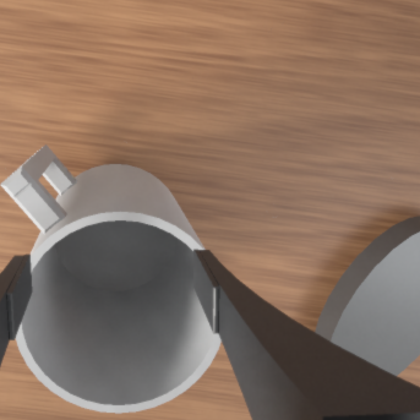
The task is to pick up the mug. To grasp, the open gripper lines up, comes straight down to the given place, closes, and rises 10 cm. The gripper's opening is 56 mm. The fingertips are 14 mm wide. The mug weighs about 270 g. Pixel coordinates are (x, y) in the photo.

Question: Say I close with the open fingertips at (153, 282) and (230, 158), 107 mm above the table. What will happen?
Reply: The fingers miss it, and close on air.
